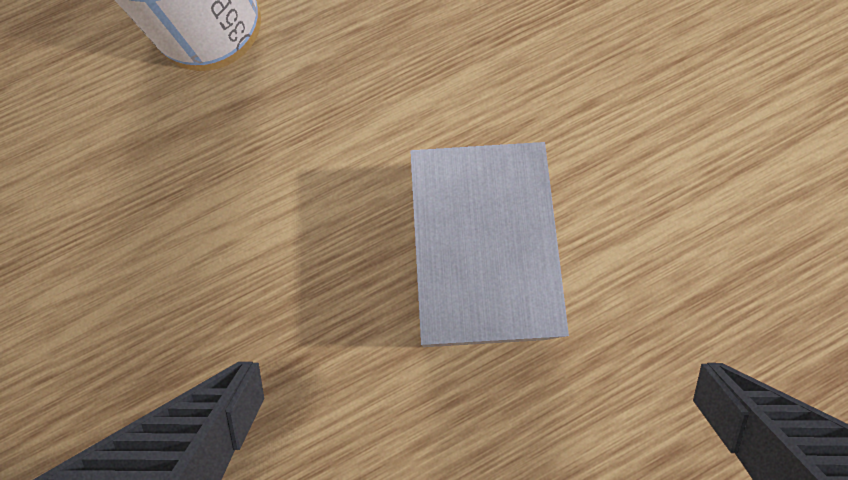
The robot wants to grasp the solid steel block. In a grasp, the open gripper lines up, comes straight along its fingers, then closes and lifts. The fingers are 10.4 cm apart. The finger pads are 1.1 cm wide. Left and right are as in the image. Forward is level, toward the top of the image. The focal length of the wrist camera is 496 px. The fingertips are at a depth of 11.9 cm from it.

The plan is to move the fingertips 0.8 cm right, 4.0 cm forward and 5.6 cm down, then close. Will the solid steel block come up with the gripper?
Yes.
